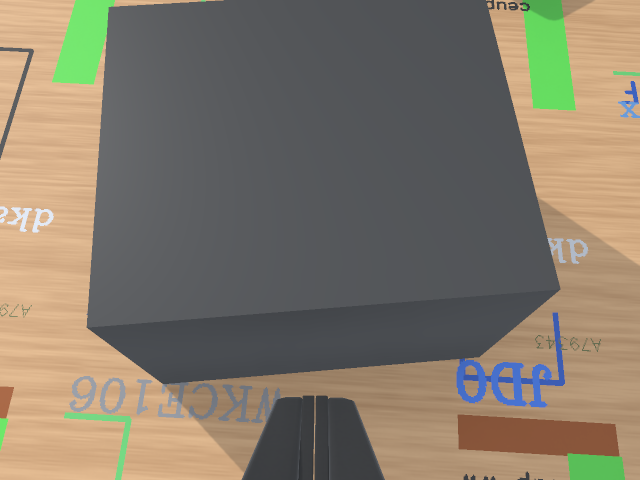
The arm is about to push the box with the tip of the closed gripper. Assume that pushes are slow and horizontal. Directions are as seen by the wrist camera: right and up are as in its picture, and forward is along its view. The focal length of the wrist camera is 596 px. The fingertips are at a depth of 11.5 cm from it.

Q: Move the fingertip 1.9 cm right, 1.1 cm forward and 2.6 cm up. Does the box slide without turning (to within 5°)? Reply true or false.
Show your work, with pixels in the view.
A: The push goes from (315, 409) to (406, 272).
In the view, it goes mostly up.
The center of mass is at (311, 198). Projected to the push's height, it's at (311, 157).
The push's line passes right of the center of mass.
Pushing up, right of the center of mass, turns it counterclockwise.
Answer: false
